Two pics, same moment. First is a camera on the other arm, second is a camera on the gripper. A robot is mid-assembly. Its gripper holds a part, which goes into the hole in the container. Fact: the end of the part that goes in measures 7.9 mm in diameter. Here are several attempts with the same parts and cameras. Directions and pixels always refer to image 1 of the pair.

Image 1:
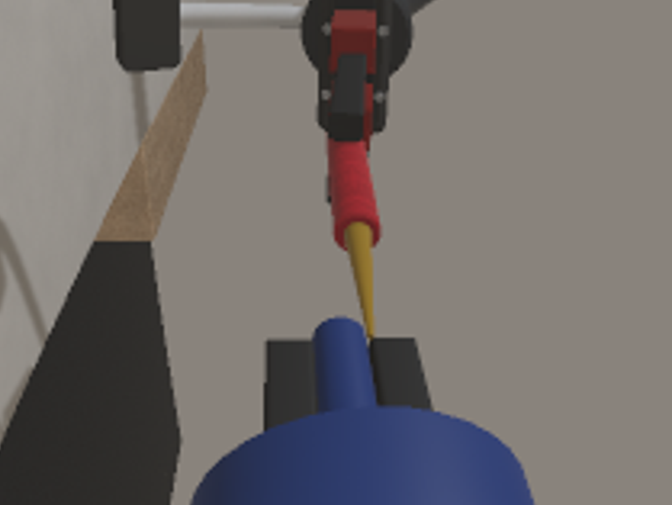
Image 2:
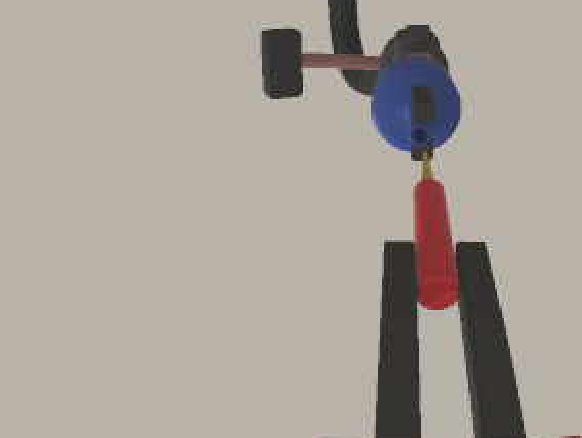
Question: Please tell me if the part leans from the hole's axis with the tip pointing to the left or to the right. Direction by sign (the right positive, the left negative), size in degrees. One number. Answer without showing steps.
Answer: -2

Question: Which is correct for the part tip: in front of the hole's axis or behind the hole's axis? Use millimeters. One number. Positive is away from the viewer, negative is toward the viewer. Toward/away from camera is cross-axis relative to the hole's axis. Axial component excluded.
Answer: +4.2
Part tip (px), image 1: (370,337)
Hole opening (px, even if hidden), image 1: (338,337)
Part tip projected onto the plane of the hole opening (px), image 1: (372,346)
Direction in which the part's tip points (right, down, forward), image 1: [-0.03, 0.47, -0.88]

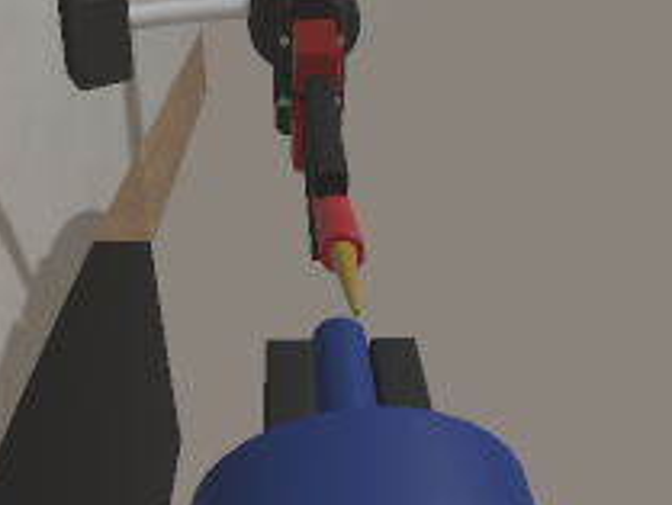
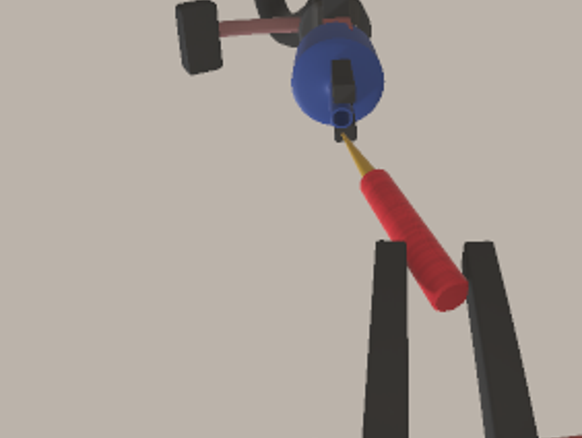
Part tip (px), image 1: (356,313)
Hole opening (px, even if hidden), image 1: (338,337)
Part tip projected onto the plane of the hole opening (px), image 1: (359,336)
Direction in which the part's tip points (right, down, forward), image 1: [-0.02, 0.23, -0.97]

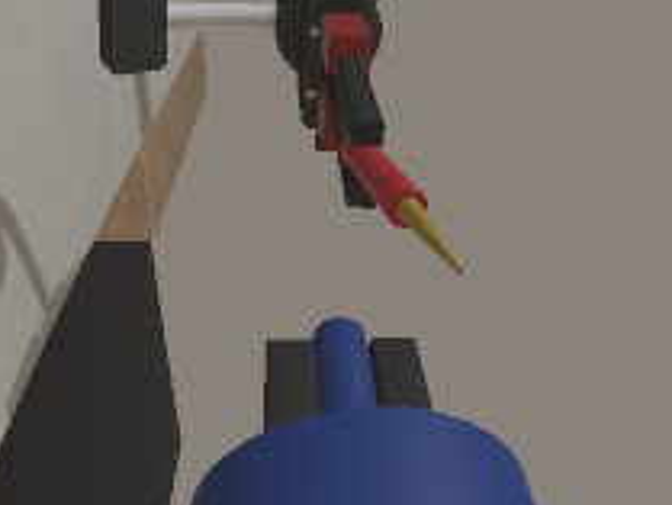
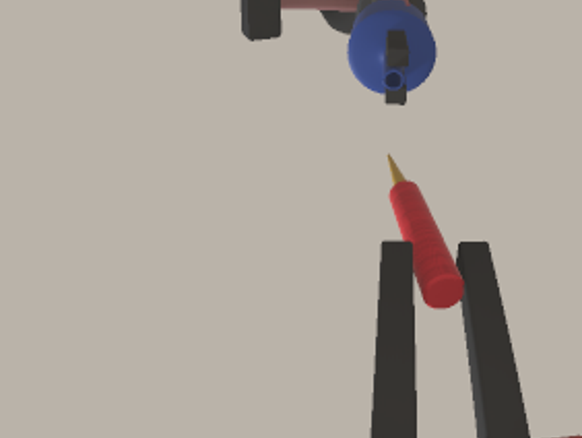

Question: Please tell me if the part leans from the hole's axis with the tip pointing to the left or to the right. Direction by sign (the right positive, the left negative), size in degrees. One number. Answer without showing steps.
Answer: +9
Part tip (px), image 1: (460,271)
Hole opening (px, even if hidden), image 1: (338,337)
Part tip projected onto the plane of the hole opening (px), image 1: (482,329)
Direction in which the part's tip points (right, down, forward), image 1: [0.12, 0.34, -0.93]

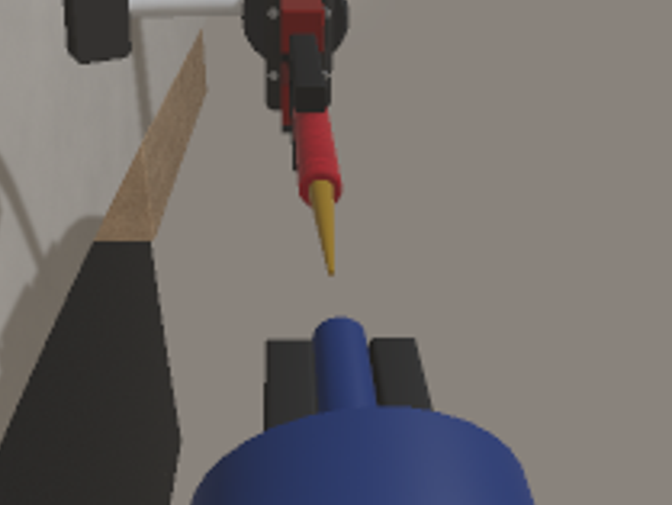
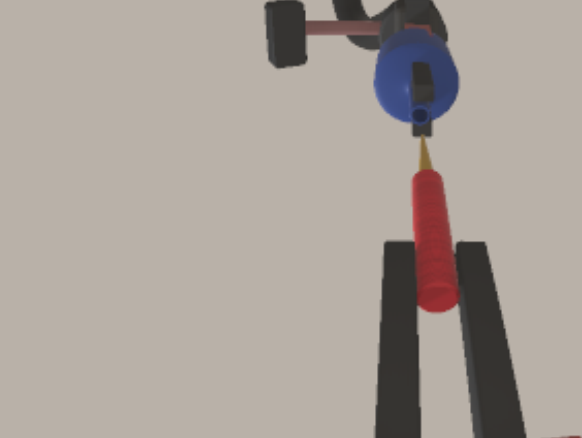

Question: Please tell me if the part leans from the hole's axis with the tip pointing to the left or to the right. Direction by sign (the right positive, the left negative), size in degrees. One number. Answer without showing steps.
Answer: 0

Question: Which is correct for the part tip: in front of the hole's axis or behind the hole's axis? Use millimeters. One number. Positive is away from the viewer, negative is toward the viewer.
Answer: 0.0
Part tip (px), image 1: (331,273)
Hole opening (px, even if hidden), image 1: (338,337)
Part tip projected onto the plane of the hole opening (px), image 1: (338,337)
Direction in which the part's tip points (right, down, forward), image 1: [0.00, 0.46, -0.89]

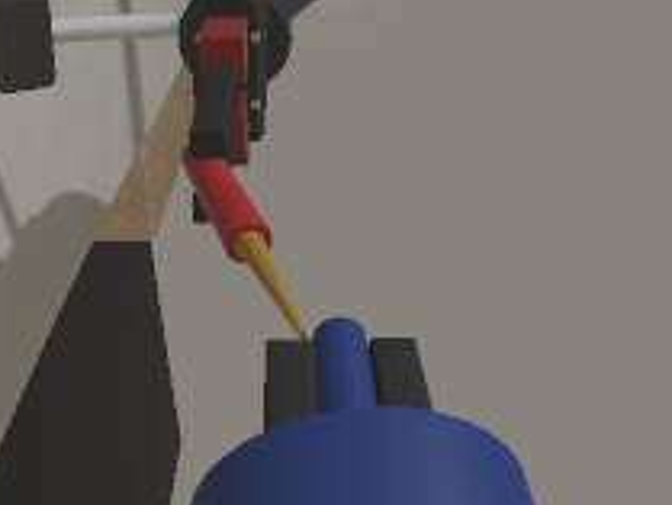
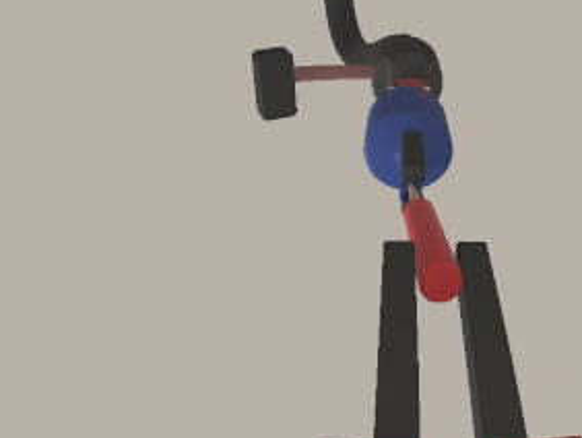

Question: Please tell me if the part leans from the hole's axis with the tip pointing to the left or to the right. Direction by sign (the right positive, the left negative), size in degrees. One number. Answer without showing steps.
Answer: +17

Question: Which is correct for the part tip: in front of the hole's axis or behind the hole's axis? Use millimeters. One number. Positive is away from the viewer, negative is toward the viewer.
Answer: -0.9
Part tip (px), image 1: (303,336)
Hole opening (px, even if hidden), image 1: (338,337)
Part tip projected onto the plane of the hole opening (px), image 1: (303,337)
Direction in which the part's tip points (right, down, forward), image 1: [0.28, 0.40, -0.87]
